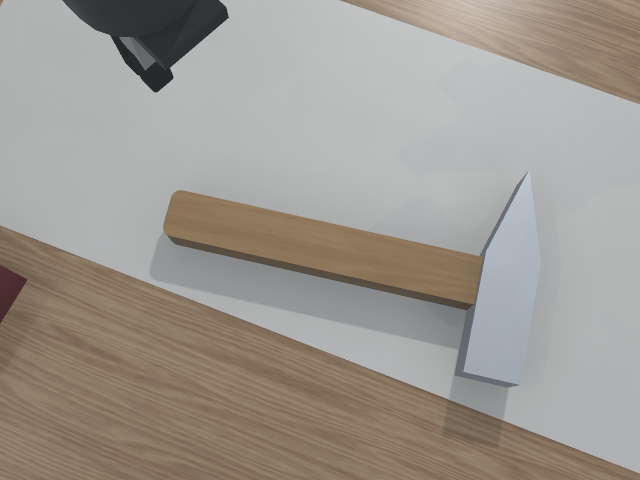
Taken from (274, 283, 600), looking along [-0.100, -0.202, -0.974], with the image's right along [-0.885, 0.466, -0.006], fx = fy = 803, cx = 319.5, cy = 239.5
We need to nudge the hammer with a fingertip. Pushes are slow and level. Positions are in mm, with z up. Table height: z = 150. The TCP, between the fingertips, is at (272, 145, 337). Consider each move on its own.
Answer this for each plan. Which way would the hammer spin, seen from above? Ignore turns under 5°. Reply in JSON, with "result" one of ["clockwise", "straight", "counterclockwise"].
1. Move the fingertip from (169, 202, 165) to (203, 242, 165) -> {"result": "counterclockwise"}
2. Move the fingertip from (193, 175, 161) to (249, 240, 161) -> {"result": "counterclockwise"}
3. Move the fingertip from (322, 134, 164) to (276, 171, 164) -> {"result": "straight"}
